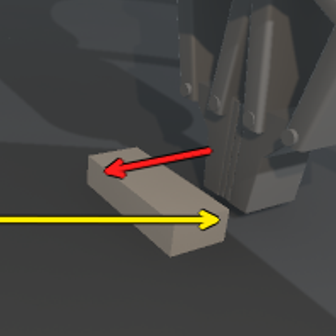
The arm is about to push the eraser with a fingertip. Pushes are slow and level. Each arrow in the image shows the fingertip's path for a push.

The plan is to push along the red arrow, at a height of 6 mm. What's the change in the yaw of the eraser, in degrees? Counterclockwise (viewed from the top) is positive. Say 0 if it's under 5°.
47
